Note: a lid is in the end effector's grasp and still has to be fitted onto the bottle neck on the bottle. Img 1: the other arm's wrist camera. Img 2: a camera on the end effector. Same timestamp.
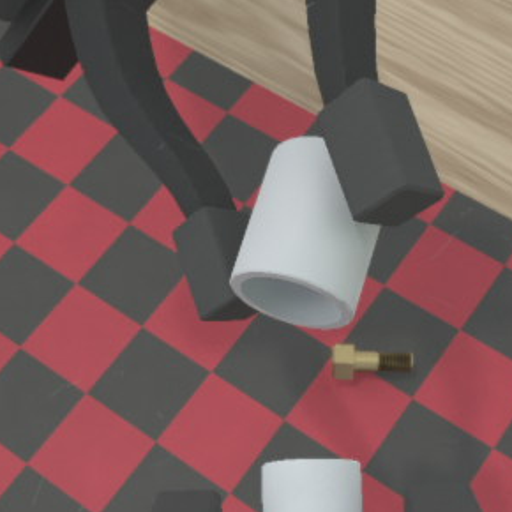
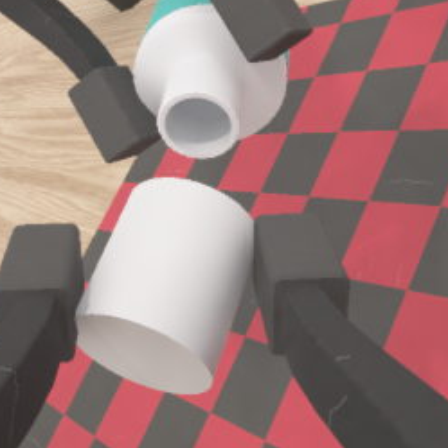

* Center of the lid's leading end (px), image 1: [290, 302]
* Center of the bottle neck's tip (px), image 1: [310, 464]
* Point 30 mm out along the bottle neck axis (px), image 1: [305, 284]
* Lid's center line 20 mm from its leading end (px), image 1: [323, 197]
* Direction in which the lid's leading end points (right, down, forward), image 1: [-0.29, 0.94, -0.19]
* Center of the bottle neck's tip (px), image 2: [197, 126]
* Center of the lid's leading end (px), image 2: [193, 220]
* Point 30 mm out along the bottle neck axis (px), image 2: [173, 231]
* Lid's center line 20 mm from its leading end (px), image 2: [149, 329]
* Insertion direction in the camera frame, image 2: [0.20, -0.58, 0.79]
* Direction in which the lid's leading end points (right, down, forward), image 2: [0.37, -0.74, 0.57]
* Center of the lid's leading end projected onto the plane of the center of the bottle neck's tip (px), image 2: [213, 124]
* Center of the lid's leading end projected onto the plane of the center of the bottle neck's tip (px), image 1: [295, 465]

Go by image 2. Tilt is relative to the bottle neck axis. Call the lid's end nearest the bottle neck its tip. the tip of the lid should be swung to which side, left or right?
left

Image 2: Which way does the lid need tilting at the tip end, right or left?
Left

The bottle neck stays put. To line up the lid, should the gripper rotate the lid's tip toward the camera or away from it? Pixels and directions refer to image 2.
Rotate the tip 16° away from the camera.

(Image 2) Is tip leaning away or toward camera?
toward

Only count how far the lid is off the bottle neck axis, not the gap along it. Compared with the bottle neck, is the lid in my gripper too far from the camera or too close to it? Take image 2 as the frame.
It's too close to the camera.

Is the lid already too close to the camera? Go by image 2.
Yes
